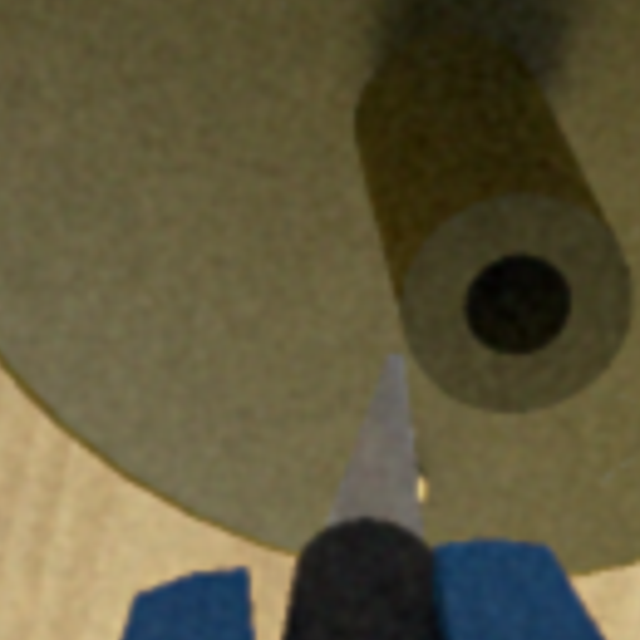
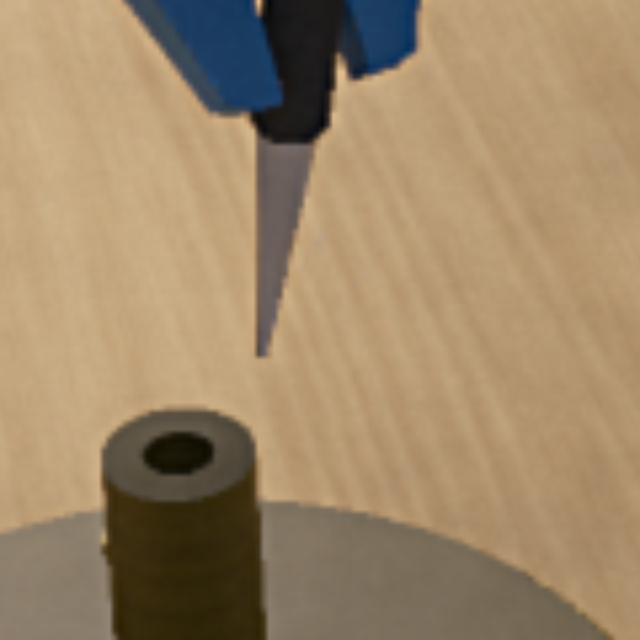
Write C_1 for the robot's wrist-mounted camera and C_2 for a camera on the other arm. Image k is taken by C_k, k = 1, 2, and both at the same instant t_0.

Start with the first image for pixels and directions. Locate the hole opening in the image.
(517, 305)
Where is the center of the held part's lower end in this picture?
(395, 362)
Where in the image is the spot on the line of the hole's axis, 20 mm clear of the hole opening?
(580, 472)
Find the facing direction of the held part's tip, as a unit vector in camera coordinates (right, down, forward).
[0.05, -0.24, 0.97]
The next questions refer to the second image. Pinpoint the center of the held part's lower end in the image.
(262, 354)
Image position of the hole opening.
(178, 453)
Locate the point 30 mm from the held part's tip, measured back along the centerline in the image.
(298, 40)
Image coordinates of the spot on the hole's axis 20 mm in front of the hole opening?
(166, 258)
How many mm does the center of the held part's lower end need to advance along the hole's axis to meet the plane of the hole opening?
8 mm
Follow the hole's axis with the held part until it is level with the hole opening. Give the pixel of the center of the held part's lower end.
(265, 431)
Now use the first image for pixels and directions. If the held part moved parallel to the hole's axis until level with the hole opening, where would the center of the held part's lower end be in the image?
(380, 301)
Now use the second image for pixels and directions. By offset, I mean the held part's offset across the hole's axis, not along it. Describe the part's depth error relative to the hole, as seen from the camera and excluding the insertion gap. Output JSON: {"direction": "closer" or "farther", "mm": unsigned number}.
{"direction": "farther", "mm": 2}
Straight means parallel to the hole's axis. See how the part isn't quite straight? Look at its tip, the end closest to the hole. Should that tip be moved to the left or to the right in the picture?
Right
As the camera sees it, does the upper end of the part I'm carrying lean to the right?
Yes
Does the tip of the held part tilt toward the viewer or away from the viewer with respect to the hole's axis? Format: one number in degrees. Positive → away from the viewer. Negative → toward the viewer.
-4
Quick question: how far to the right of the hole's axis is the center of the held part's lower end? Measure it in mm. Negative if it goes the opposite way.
8
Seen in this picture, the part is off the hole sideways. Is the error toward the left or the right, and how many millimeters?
Toward the right, 8 mm
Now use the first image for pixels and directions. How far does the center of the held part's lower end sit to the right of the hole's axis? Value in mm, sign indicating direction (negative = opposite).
-7
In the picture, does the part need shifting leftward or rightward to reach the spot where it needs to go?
It needs shifting rightward.
